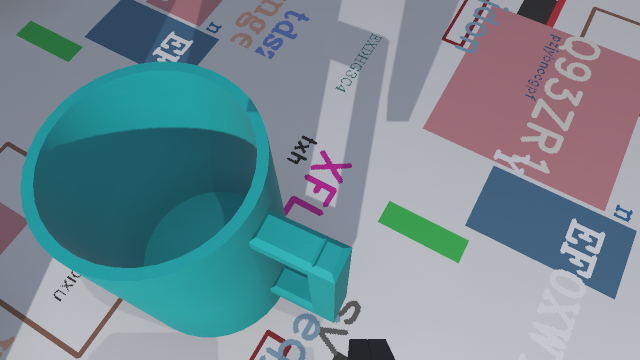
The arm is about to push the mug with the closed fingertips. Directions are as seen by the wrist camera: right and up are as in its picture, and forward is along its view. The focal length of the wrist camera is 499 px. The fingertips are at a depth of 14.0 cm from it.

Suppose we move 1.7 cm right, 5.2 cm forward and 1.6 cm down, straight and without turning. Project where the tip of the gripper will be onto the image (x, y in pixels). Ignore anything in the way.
[399, 347]

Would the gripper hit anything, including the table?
No

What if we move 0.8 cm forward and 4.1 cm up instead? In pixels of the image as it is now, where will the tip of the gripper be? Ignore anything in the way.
[364, 201]

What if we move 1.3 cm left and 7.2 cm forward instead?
[320, 292]
